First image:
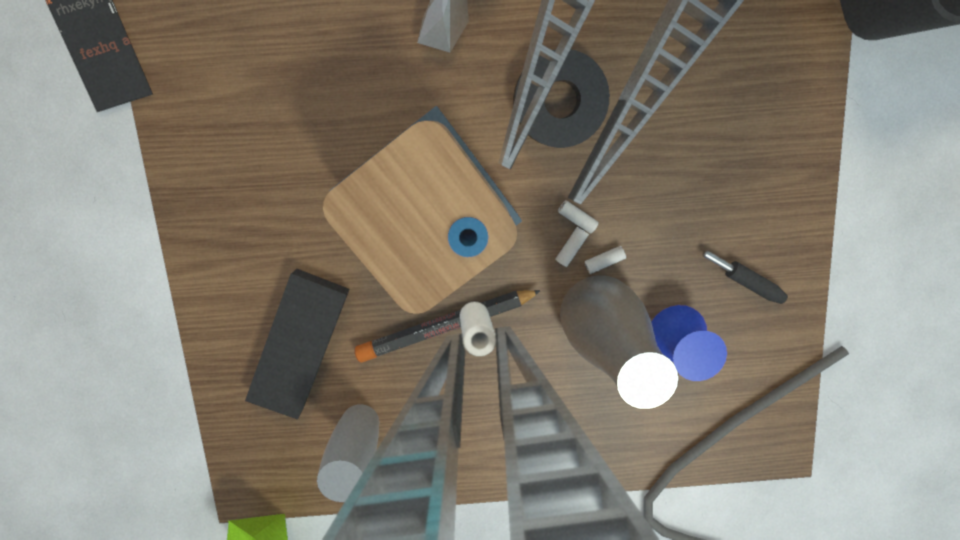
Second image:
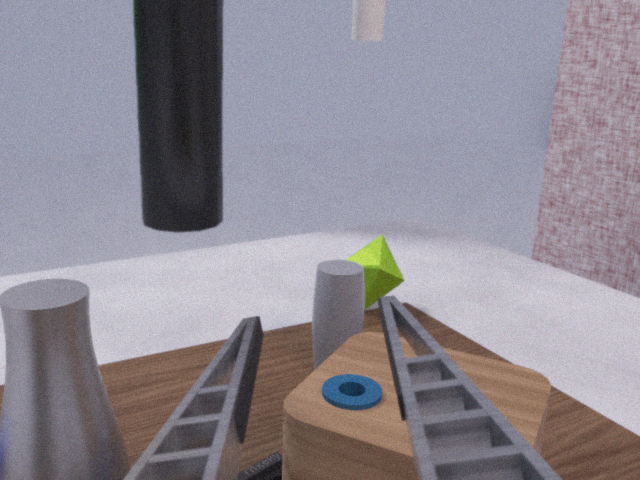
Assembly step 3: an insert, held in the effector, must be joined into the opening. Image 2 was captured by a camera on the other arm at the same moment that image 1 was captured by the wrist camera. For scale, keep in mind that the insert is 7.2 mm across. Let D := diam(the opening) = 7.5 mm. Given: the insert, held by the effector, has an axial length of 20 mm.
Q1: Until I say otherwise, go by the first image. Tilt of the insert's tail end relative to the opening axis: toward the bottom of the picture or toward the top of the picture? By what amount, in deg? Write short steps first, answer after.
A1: Tip at x=474, y=316
20 mm back along its center line: x=479, y=340
If it were straight, that would be at x=476, y=346
The difference has a component of 5.9 px toward the top of the picture
At about 4.3 px/mm, that's 5.9 / 4.3 = 1.4 mm
Its tail end leans asin(1.4 / 20) = 4° that way, so its tip points toward the bottom of the picture
Answer: Up, 4°

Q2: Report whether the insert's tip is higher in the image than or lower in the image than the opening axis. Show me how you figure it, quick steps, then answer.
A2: Tip at x=474, y=316, opening at x=468, y=237
Gap along the axis ≈ 90.2 mm
Pushed straight in, it lands at x=468, y=242
Its miss has a component of 4.8 px toward the bottom of the picture
Scale that way ≈ 2.44 px/mm
Offset = 4.8 / 2.44 = 2.0 mm
Answer: Lower

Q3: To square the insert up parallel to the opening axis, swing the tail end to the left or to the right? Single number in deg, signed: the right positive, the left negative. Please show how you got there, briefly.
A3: Tip at x=474, y=316
20 mm back along its center line: x=479, y=340
If it were straight, that would be at x=476, y=346
The difference has a component of 3.3 px to the right
At about 4.59 px/mm, that's 3.3 / 4.59 = 0.7 mm
Its tail end leans asin(0.7 / 20) = 2° that way, so its tip points to the left
Answer: -2
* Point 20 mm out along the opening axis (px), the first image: x=468, y=248
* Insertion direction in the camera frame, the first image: [-0.03, -0.25, 0.97]
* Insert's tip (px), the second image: x=367, y=39
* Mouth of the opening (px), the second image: x=352, y=388
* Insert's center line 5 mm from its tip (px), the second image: x=368, y=16
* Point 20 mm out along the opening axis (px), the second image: x=356, y=321
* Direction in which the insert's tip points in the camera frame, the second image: [-0.03, 0.93, 0.36]
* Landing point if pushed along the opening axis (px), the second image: x=347, y=385
